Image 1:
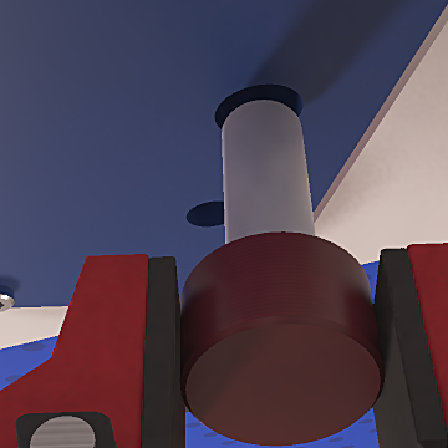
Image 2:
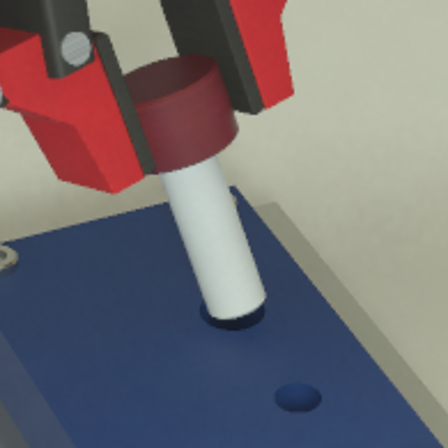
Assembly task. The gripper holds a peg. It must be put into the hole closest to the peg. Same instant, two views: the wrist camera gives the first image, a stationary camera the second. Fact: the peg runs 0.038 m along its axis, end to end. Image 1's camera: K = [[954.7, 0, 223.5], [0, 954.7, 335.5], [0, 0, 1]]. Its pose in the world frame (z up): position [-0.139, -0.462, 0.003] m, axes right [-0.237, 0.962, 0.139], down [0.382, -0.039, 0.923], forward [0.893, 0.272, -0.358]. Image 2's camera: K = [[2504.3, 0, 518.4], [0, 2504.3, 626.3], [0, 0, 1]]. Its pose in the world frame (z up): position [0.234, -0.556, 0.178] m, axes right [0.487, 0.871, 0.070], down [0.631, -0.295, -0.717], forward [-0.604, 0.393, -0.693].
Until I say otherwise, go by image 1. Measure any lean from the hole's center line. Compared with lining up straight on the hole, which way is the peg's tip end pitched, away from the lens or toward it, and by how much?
Away from the lens, 21°

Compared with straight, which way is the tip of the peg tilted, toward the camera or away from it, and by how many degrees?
Away from the camera, 21°

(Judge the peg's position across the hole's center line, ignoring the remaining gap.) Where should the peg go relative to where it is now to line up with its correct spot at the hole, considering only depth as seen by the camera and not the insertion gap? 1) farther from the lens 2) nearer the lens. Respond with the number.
2

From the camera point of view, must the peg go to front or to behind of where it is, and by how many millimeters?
To front, 1.4 mm

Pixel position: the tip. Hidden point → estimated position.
(261, 130)

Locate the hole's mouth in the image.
(258, 111)

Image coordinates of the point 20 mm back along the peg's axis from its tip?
(271, 250)

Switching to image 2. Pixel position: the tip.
(238, 306)

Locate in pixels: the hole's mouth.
(232, 310)

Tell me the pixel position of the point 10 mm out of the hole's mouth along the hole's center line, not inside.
(231, 257)

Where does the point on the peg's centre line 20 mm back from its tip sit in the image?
(196, 189)

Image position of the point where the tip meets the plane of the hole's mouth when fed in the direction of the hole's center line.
(238, 314)

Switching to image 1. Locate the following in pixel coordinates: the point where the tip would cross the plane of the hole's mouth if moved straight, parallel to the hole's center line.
(259, 118)

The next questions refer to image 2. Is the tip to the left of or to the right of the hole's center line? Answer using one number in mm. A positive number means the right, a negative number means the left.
1.0

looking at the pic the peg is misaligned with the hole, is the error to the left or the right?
to the right
